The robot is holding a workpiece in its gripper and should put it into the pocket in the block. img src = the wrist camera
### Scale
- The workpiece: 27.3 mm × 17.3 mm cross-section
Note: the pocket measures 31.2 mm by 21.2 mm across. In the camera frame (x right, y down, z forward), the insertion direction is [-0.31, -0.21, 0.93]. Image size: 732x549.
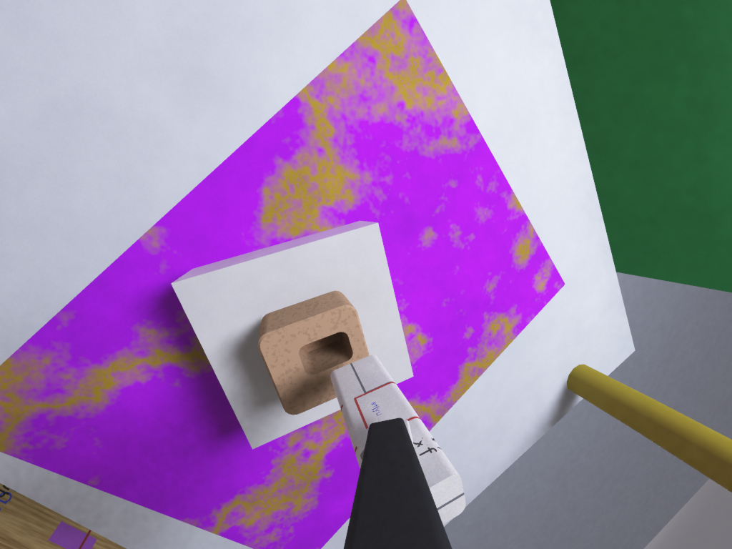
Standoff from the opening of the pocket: 25 mm
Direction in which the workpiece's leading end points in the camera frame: [-0.31, -0.21, 0.93]
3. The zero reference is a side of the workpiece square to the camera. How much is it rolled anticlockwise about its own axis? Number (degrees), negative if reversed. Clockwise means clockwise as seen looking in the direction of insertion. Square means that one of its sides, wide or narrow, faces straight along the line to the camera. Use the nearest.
-8
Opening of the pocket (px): (326, 353)
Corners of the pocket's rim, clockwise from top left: (296, 348), (346, 329), (354, 358), (307, 377)
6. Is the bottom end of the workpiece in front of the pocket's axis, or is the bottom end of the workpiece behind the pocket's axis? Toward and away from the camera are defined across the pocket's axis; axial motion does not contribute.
Behind
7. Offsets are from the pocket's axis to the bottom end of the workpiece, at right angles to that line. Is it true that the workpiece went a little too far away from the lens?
Yes
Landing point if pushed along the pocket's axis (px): (346, 353)
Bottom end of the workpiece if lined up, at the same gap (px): (334, 375)
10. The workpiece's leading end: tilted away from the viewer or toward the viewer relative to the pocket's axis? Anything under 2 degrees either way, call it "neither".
neither
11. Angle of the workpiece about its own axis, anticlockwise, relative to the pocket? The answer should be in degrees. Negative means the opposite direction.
0
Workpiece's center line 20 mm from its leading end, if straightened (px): (368, 399)
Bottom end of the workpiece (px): (356, 375)
